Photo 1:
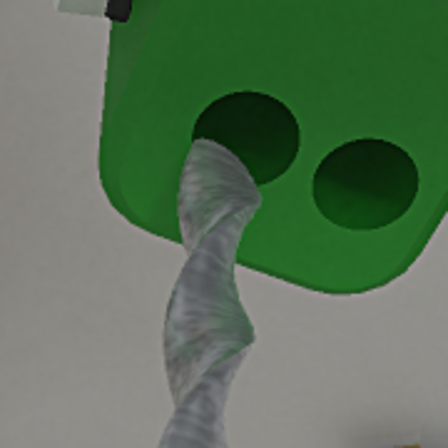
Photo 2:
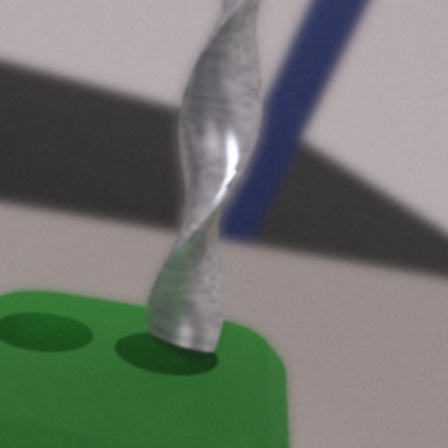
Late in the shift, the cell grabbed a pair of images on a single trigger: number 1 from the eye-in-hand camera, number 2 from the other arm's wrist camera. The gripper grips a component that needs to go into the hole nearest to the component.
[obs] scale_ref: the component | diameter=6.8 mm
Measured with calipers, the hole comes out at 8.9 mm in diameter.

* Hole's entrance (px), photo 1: x=245, y=140
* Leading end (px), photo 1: x=222, y=166
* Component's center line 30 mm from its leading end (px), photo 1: x=203, y=415
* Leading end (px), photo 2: x=179, y=339
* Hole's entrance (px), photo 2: x=166, y=352
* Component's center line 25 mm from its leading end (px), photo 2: x=232, y=47
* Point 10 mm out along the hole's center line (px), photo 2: x=182, y=240
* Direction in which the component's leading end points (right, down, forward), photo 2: [-0.14, 0.95, 0.27]
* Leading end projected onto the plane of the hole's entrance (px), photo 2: x=179, y=342
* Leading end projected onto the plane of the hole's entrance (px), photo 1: x=222, y=165
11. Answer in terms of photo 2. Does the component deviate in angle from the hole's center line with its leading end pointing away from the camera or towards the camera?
Towards
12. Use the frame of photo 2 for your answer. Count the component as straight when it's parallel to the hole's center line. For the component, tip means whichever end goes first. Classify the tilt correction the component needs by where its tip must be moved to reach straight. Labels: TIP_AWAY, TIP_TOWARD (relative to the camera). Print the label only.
TIP_AWAY
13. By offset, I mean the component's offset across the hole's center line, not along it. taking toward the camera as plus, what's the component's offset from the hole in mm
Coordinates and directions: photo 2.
-2.8 mm
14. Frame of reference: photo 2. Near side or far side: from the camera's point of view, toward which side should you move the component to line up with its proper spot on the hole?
Near side
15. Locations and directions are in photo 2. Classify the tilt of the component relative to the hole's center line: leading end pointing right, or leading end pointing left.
Left
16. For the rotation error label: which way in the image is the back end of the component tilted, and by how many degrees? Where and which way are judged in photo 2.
Right, 2°
